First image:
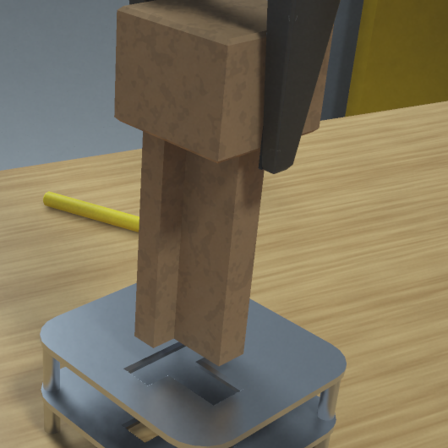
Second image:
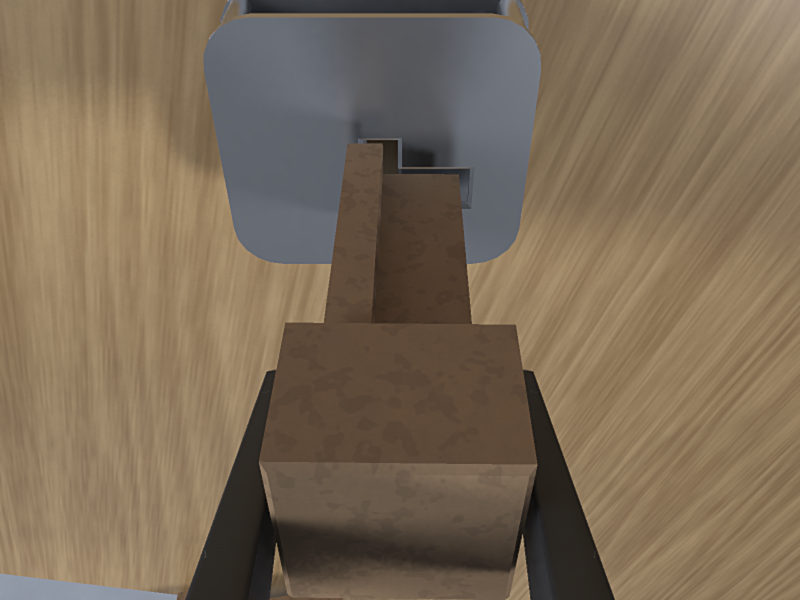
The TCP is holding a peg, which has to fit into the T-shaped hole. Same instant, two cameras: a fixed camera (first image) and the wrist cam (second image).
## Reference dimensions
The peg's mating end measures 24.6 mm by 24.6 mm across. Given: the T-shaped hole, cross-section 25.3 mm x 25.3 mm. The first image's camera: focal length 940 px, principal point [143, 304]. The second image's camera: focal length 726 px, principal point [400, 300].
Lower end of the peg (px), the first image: [198, 340]
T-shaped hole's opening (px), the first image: [193, 373]
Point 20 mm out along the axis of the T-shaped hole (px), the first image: [198, 310]
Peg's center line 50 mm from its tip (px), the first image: [212, 168]
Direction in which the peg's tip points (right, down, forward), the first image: [-0.04, 0.86, 0.51]
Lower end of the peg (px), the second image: [403, 191]
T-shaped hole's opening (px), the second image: [416, 188]
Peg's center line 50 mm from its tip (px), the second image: [401, 348]
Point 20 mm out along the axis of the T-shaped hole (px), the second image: [417, 239]
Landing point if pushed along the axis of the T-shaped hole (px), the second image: [403, 173]
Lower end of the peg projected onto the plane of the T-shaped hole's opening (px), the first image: [196, 362]
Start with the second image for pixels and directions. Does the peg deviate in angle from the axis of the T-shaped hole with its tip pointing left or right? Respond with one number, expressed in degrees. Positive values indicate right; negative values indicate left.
1
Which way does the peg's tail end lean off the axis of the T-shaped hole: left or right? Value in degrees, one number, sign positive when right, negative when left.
-1
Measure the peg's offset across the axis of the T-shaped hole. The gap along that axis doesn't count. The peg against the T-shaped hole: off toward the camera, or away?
toward the camera
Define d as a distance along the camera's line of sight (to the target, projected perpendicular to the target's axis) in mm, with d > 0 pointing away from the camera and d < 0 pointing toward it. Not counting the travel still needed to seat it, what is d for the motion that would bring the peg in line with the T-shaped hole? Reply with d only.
4.2
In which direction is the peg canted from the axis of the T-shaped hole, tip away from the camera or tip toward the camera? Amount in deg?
Away, 1°
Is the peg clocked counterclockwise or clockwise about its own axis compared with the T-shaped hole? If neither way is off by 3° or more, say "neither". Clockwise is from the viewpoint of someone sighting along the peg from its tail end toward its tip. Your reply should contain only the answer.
neither
